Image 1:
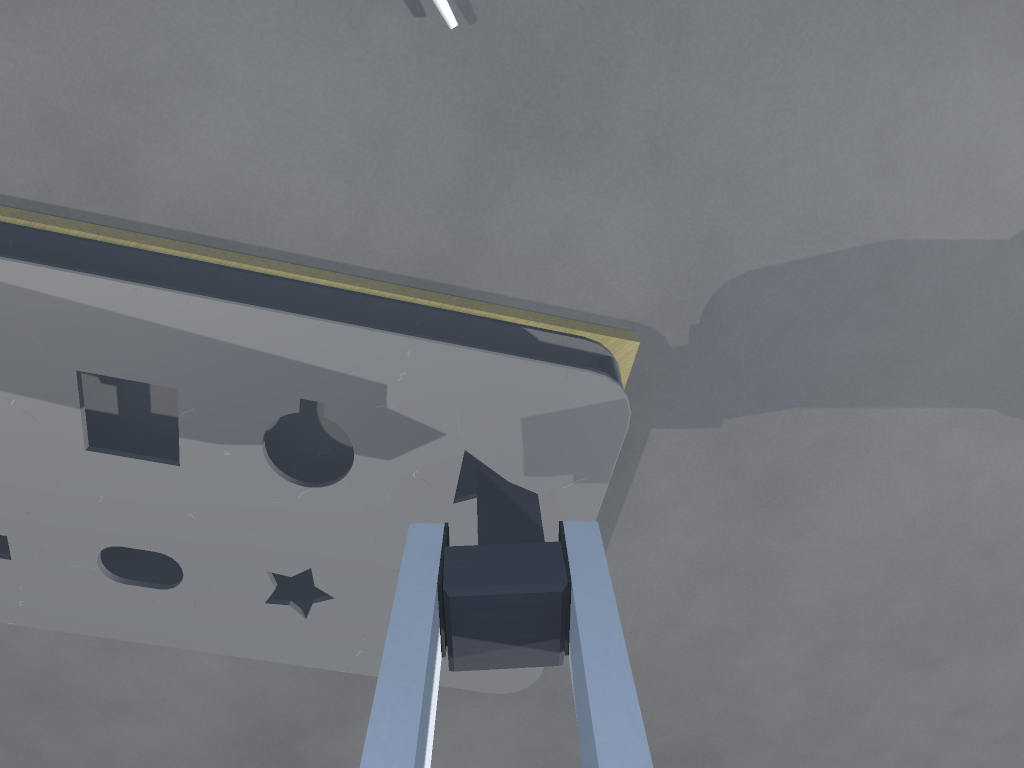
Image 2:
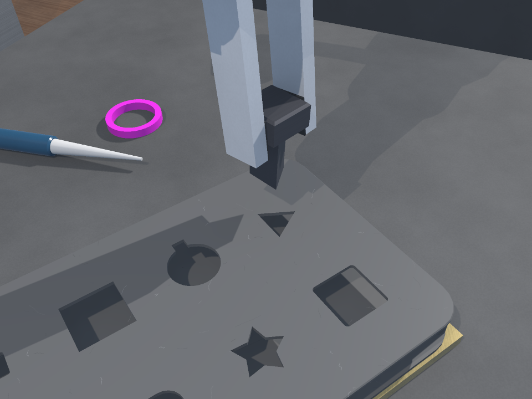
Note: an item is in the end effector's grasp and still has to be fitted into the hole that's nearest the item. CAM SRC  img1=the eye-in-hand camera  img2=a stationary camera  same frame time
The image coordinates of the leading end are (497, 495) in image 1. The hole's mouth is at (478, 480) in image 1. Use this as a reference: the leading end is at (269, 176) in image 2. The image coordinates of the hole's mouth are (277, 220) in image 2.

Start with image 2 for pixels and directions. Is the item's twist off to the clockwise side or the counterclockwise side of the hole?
counterclockwise

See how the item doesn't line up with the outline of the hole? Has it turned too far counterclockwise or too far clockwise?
counterclockwise

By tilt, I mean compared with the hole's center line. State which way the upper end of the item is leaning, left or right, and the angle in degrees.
Right, 3 degrees

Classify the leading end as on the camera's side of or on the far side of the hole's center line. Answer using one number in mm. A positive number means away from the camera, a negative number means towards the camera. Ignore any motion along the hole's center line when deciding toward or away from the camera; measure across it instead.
+9.9

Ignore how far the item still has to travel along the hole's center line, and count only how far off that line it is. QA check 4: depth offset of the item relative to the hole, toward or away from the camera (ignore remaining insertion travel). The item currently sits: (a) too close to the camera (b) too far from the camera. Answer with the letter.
b

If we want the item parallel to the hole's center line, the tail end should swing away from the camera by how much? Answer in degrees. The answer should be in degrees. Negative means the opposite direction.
-2

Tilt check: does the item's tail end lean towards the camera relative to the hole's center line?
no
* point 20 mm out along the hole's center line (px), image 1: (473, 536)
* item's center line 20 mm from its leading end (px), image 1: (501, 562)
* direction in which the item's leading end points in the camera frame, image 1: [-0.06, -0.50, 0.86]
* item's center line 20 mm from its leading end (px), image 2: (271, 138)
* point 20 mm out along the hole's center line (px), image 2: (276, 186)
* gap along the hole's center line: 16.8 mm
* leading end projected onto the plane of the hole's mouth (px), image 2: (270, 204)
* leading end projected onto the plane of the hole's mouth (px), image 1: (499, 451)

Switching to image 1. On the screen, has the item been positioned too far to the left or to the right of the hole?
It has been positioned too far to the right.

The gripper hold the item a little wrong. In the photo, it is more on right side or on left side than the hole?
Right side

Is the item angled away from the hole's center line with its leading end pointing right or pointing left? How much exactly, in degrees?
4 deg left

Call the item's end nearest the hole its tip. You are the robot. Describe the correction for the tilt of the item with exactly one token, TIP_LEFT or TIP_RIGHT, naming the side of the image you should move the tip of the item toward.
TIP_RIGHT
